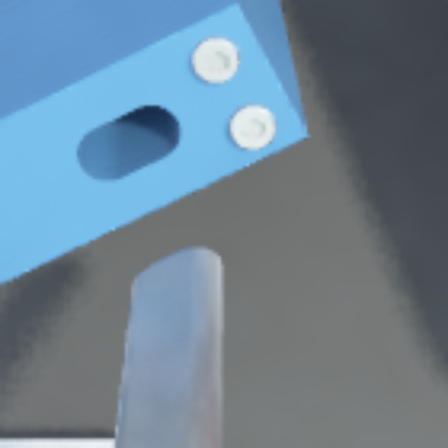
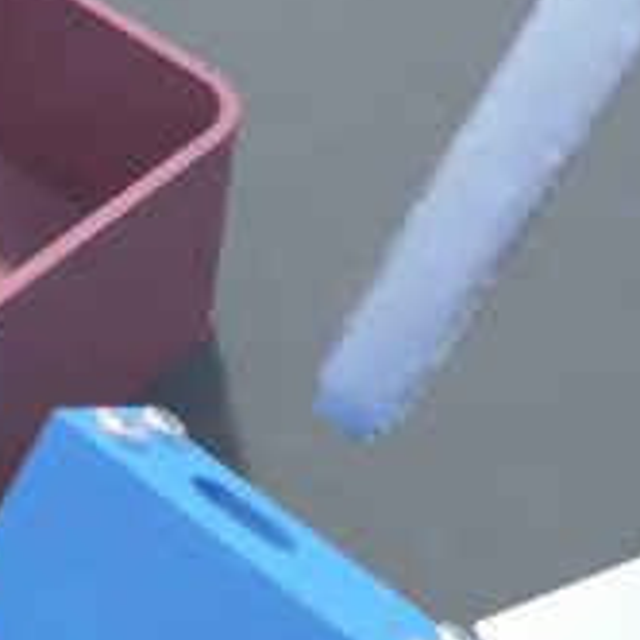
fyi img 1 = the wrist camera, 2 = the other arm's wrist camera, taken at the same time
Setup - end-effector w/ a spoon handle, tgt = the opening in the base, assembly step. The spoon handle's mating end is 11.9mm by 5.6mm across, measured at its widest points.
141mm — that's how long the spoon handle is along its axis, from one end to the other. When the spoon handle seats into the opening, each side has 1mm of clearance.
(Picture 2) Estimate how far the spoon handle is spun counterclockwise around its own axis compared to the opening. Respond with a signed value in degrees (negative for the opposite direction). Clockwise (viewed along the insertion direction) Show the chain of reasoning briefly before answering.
Across its leading end, its midline runs from (314, 404) to (364, 441)
Matched to the opening, that would run from (314, 404) to (364, 441)
So it's rolled about 0°
So: 0
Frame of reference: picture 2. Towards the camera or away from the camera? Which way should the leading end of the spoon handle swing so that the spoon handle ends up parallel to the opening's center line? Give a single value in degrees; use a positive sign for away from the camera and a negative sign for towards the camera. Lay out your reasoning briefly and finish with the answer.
If it were straight, the spoon handle would be seen about 78° from end-on
It's seen about 75° from end-on
Its rear end leans 78 - 75 = 3° towards the camera, so its leading end points away from the camera
So: -3
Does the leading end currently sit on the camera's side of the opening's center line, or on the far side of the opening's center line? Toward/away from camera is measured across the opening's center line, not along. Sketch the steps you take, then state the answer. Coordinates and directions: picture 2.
Picture 2: leading end at (339, 422), opening at (244, 512)
Picture 1: leading end at (178, 265), opening at (128, 143)
Let g be the gap along the axis, d the offset away from picture 2's camera, and s the offset to the right in picture 2
s ≈ 3.6 mm
In picture 2 it looks 14.2 mm out along the axis: 0.96 g + 0.28 d = 14.2
In picture 1 it looks 6.4 mm across the axis (right is positive): 0.71 d - 0.71 s = 6.4
Solving: g = 11.1 mm, d = 12.6 mm
So: far side
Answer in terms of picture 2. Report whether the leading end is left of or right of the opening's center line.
right
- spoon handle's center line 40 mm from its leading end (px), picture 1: (168, 431)
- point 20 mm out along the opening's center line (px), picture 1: (127, 211)
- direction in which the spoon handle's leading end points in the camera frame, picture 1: [0.04, -0.32, 0.95]
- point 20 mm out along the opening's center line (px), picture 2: (341, 353)
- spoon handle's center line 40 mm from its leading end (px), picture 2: (538, 107)
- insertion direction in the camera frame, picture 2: [-0.47, 0.85, 0.25]
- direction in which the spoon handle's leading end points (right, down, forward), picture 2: [-0.47, 0.83, 0.30]
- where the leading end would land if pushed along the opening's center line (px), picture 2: (289, 503)
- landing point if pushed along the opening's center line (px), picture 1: (177, 226)
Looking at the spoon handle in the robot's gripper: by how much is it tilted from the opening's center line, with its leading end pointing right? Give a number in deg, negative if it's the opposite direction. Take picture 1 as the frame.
3
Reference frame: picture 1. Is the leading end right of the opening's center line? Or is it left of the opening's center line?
right
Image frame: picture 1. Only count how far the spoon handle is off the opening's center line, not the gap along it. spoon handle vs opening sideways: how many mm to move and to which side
6.0 mm, left
